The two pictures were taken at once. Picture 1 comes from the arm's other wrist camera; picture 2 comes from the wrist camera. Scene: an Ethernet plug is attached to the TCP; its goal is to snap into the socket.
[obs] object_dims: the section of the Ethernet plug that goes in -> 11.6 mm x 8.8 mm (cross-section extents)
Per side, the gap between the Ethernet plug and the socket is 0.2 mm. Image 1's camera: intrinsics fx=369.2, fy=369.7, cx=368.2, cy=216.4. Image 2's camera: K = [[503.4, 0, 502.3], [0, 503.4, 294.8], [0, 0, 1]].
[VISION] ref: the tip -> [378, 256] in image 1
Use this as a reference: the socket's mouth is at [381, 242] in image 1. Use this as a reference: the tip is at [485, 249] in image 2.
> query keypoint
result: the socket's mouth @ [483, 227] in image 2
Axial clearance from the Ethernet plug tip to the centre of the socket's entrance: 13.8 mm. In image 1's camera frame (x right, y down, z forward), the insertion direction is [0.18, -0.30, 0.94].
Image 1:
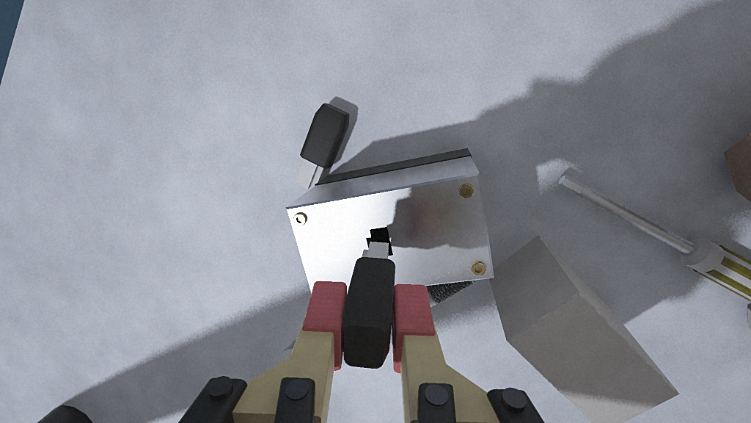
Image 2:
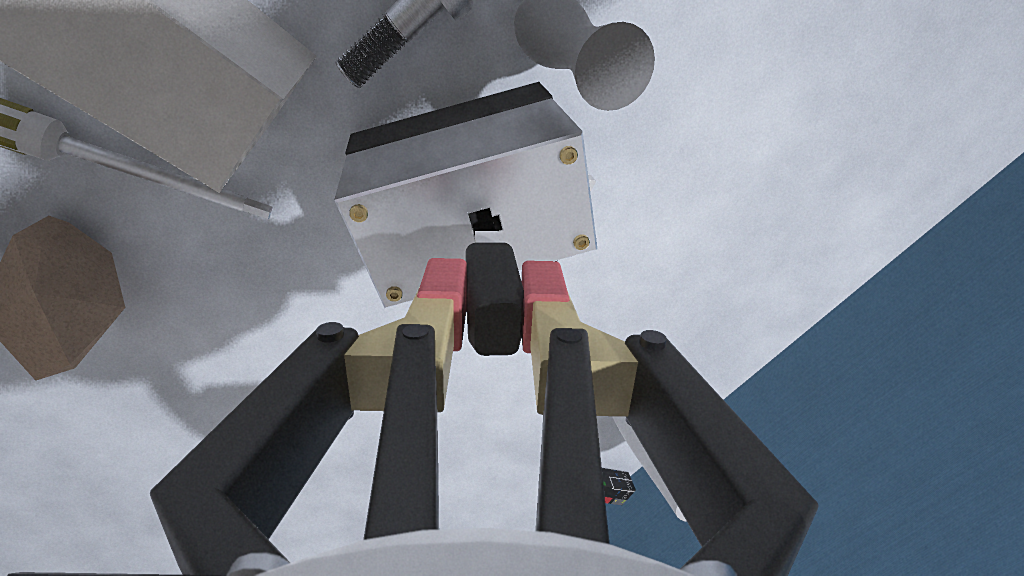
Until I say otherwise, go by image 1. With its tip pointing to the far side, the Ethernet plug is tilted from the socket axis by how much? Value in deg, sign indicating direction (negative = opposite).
-5

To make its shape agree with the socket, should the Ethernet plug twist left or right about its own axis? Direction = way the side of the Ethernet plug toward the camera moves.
left

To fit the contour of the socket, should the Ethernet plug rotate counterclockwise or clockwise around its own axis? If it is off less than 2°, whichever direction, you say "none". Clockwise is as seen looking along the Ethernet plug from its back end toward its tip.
counterclockwise
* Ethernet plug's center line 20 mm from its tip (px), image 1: [373, 288]
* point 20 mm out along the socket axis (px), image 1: [373, 263]
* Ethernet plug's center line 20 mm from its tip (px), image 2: [490, 279]
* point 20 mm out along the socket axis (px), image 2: [492, 258]
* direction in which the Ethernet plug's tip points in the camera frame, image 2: [-0.09, -0.48, 0.87]
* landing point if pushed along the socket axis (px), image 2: [480, 227]
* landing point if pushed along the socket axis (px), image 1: [384, 242]

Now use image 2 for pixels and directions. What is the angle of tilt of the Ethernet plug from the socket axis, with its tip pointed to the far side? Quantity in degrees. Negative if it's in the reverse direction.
7

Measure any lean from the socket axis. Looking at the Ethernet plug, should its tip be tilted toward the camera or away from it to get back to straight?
toward
